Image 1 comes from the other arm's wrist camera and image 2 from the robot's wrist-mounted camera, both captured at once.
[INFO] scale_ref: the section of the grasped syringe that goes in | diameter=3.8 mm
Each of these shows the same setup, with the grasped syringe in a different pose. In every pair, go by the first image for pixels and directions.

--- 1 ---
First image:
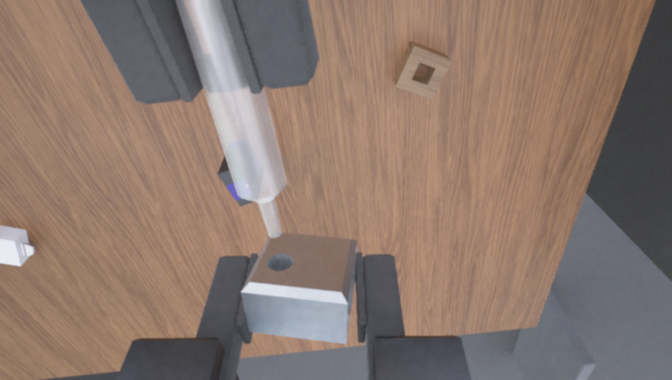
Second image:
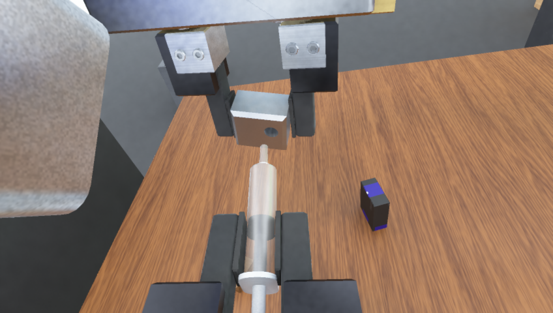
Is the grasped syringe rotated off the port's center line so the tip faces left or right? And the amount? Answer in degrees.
Right, 9°
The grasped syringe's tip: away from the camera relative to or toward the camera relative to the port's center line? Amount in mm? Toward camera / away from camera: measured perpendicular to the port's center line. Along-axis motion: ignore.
Toward, 4 mm
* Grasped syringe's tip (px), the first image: [275, 233]
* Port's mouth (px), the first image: [280, 262]

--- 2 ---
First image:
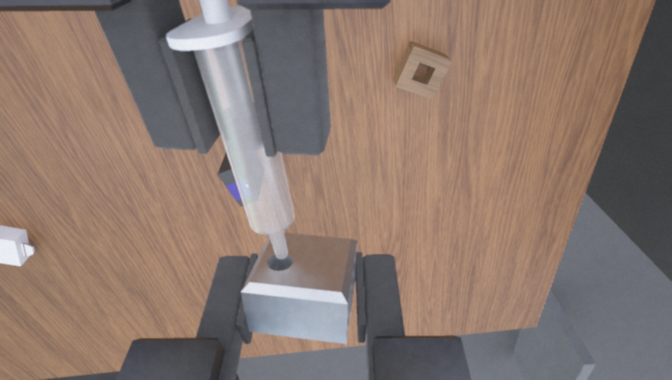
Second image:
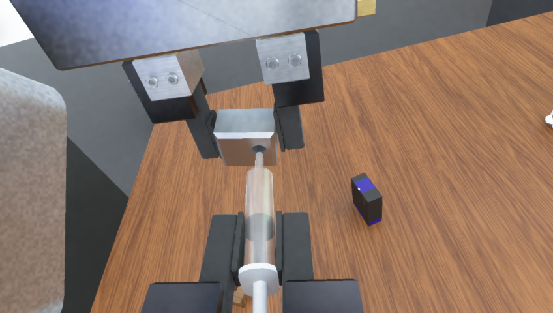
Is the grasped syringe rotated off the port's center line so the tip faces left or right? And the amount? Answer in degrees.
Right, 7°
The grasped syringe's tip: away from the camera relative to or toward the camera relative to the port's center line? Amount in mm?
Away, 1 mm
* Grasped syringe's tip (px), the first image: [282, 254]
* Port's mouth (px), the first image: [280, 262]

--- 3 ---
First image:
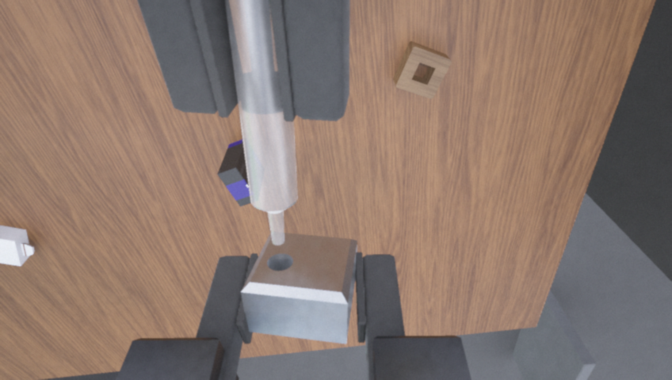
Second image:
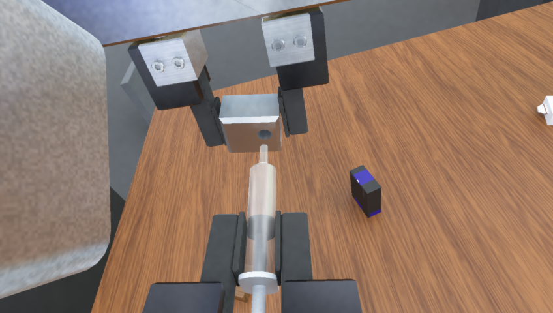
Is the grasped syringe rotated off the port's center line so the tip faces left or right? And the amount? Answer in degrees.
0°
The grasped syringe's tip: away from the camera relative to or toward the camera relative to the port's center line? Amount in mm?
0 mm
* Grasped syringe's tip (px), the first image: [278, 241]
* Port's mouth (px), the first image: [280, 262]
